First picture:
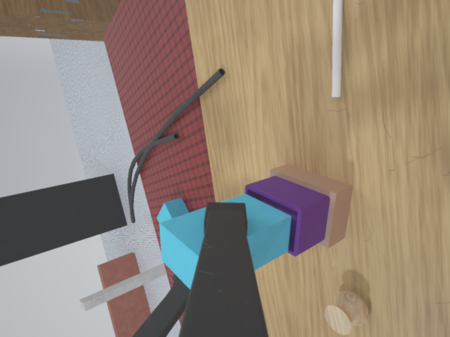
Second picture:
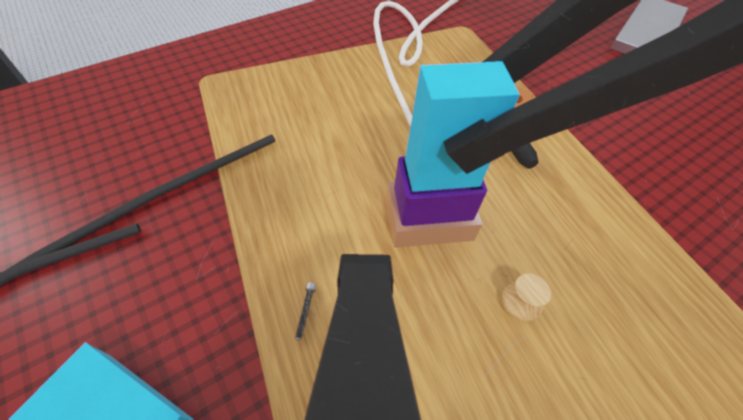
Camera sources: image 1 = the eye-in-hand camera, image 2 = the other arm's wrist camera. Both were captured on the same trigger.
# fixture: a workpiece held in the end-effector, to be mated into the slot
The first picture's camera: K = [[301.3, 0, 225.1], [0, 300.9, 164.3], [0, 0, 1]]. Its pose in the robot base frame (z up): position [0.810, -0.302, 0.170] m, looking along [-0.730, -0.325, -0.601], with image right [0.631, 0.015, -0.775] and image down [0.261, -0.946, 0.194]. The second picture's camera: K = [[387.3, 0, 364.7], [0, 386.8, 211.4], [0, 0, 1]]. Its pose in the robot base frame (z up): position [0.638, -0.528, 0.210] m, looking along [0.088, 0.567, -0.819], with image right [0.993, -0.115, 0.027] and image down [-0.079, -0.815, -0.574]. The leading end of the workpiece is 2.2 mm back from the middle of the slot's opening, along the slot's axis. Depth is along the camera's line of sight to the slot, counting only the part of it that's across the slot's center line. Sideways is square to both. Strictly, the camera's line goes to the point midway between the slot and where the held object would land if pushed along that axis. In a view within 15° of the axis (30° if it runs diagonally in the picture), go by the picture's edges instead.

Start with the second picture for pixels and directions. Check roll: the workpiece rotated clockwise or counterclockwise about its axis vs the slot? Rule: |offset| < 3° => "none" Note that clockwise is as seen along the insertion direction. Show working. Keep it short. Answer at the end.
Across its tip, its midline runs from [408, 175] to [474, 170]
Matched to the slot, that would run from [408, 175] to [474, 170]
So it's rolled about 0°
So: none

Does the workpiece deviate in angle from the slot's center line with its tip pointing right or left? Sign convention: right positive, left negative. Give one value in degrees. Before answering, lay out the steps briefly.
Tip at [441, 172]
50 mm back along its center line: [462, 99]
If it were straight, that would be at [462, 99]
The difference has a component of 0.1 px right
At about 2.27 px/mm, that's 0.1 / 2.27 = 0.0 mm
Its back end leans asin(0.0 / 50) = 0° that way
So: 0
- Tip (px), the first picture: [265, 221]
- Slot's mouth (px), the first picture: [269, 218]
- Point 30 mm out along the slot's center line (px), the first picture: [231, 235]
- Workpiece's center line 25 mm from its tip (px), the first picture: [234, 234]
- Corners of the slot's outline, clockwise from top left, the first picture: [247, 188], [297, 212], [293, 252], [245, 224]
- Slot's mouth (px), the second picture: [441, 173]
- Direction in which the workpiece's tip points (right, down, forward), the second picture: [-0.03, 0.57, 0.82]
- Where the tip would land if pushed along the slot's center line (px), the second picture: [441, 175]
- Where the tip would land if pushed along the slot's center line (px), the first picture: [268, 219]
